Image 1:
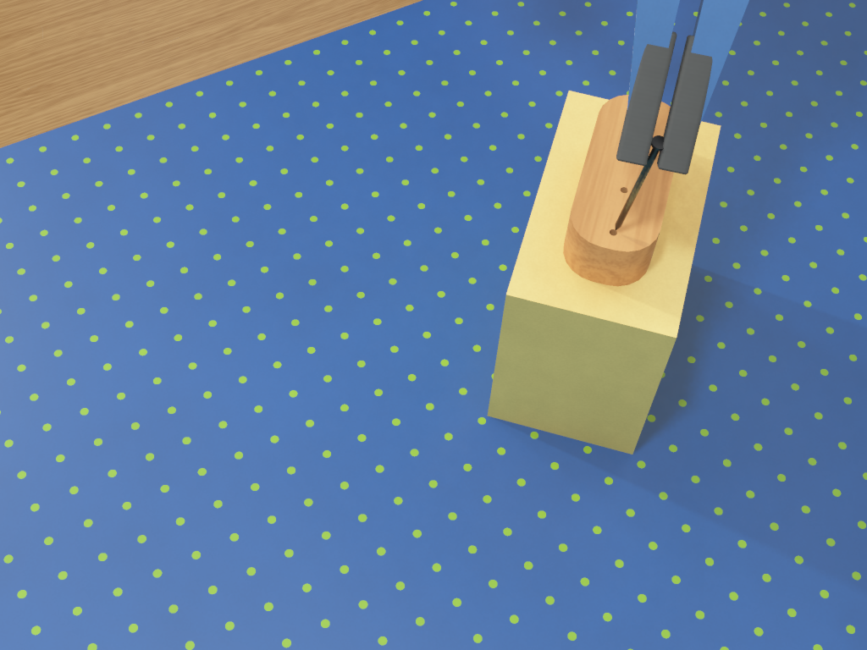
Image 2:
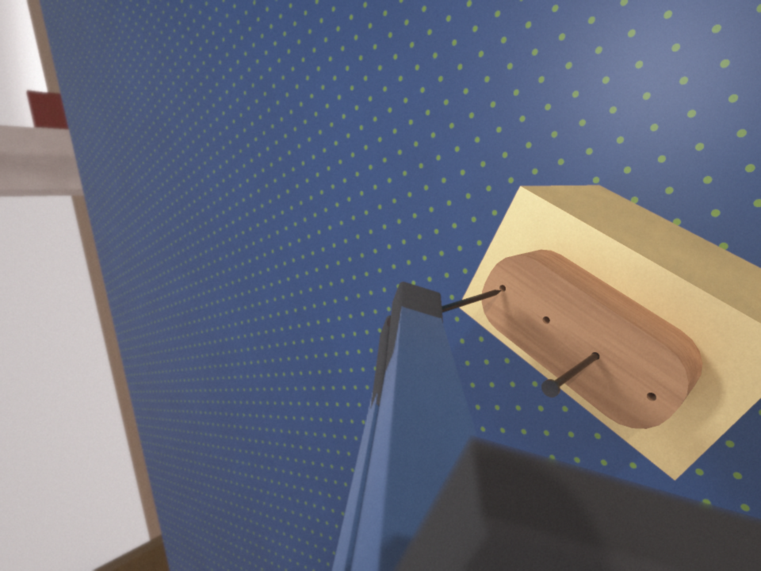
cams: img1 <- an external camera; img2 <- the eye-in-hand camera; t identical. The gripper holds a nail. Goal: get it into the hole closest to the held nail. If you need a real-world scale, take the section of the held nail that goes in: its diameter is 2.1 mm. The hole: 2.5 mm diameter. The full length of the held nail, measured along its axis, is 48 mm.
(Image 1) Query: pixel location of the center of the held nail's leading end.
(615, 229)
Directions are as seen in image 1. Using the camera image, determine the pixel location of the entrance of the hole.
(613, 232)
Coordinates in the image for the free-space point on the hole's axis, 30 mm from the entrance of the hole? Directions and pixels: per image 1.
(629, 170)
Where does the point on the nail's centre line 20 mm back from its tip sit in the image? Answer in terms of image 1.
(632, 196)
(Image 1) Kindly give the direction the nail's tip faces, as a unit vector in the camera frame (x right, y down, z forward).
[-0.12, 0.44, 0.89]
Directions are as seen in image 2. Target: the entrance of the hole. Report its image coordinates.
(502, 288)
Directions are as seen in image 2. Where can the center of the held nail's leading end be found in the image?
(500, 290)
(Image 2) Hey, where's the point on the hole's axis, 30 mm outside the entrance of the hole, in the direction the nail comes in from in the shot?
(451, 304)
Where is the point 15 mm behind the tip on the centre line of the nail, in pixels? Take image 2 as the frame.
(471, 300)
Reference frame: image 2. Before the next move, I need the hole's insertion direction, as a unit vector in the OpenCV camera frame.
[0.69, -0.16, 0.71]
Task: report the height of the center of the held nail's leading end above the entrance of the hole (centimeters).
0.11 cm
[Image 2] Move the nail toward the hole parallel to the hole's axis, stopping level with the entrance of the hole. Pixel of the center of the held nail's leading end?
(502, 290)
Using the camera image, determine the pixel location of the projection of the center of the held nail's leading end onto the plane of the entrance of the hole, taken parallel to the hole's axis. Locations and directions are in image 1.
(615, 232)
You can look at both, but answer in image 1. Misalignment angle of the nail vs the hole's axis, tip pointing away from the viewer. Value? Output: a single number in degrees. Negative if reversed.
5.4
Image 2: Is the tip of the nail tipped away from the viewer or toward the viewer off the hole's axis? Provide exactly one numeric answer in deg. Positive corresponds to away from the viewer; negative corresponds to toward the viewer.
-8.5
